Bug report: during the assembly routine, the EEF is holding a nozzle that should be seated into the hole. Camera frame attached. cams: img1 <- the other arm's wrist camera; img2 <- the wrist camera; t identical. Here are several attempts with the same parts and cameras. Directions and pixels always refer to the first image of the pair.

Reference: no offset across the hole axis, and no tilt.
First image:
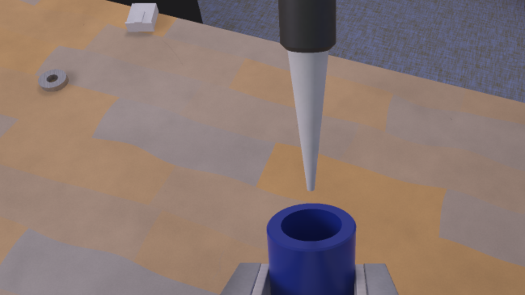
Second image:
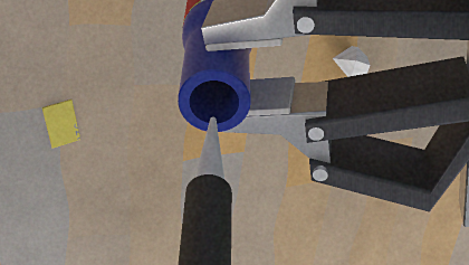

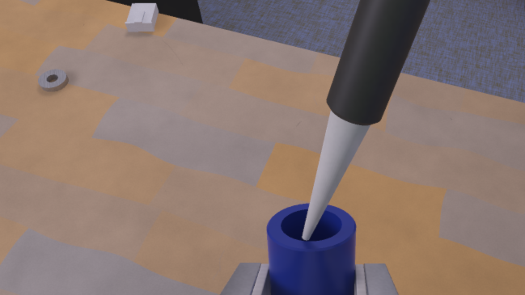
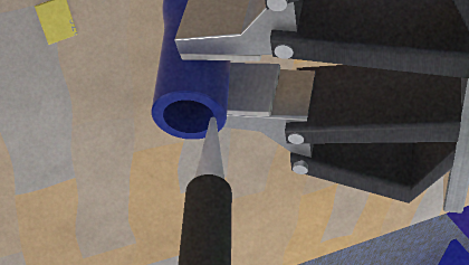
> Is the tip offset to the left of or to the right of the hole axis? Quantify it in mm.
left, 1.3 mm

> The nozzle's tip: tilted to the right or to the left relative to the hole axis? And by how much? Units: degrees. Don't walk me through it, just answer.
left, 17 degrees

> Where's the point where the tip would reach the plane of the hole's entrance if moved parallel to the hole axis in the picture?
x=305, y=240

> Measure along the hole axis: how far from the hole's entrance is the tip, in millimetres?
0.7 mm

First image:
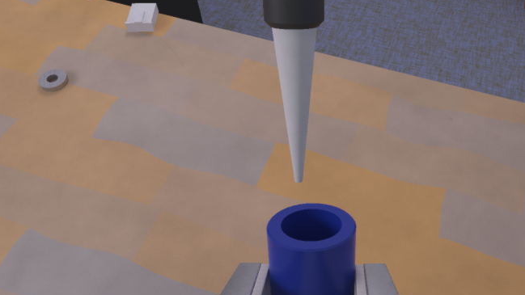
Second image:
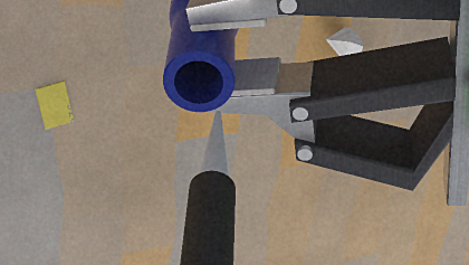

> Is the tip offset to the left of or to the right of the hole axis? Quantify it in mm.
left, 2.5 mm

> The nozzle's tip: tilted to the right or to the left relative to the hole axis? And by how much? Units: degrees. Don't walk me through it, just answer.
0 degrees

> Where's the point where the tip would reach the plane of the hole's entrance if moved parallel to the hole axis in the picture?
x=300, y=237

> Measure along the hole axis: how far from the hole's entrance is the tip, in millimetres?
13.5 mm

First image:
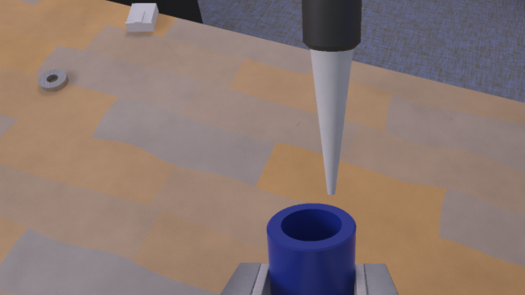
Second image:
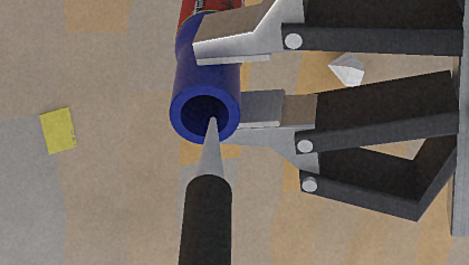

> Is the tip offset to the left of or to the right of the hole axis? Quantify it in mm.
right, 4.3 mm

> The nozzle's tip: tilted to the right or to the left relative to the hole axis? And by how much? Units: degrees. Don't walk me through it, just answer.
0 degrees

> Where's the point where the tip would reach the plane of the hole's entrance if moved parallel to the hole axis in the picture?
x=331, y=232

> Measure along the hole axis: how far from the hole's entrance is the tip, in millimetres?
9.7 mm

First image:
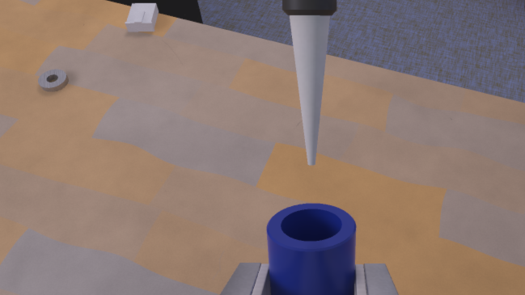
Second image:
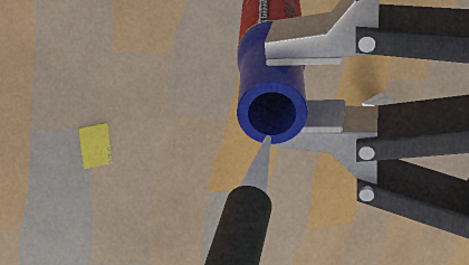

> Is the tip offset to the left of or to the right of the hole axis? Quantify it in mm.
right, 0.3 mm

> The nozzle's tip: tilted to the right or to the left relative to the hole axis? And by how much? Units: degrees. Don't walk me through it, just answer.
0 degrees

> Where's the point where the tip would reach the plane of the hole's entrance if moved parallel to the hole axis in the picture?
x=312, y=221

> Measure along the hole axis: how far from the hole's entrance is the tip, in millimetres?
14.3 mm
